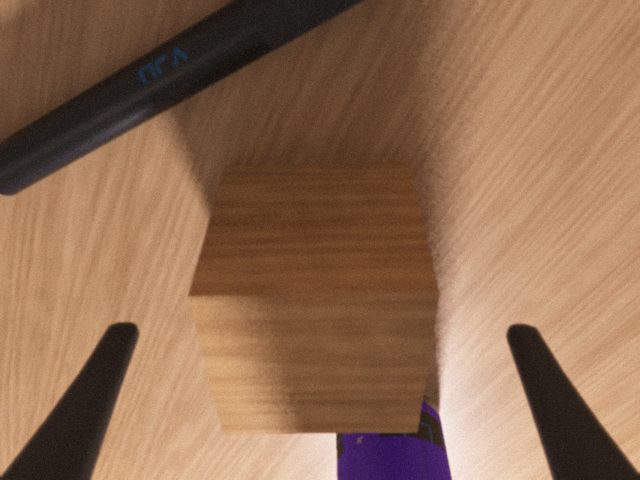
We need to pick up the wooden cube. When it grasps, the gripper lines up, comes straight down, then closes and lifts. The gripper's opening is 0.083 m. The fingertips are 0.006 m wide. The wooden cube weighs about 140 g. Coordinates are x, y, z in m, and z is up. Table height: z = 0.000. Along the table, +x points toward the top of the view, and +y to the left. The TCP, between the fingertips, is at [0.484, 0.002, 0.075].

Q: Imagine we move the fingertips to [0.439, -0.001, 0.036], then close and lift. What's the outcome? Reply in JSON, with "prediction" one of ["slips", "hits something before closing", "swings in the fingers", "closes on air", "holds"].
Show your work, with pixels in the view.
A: Open fingertips: [205, 330] and [453, 331]
Their height above the table: 0.036 m
Way in: clear.
The fingers overlap it by 0.026 m from their tips.
Width at the pads: 0.061 m
Once gripped, the pads press on it head-on.
Weight: about 140 g
Center of mass: [317, 295], 0.012 m horizontally from the middle of where it's gripped
The pads can hold that.
Answer: {"prediction": "holds"}
